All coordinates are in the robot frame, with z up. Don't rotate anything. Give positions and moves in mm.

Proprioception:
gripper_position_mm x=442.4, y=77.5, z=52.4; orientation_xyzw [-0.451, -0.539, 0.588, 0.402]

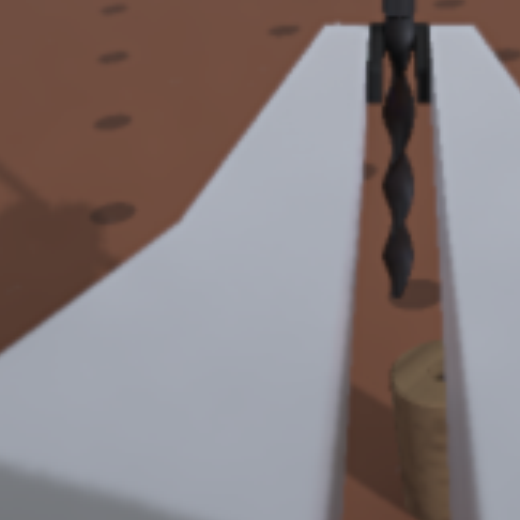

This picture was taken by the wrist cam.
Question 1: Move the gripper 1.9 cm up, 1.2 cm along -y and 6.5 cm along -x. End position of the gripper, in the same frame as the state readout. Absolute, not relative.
x=377.4, y=65.5, z=71.4
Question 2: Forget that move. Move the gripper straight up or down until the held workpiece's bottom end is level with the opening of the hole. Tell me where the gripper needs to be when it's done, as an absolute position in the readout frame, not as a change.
x=442.4, y=77.5, z=42.5
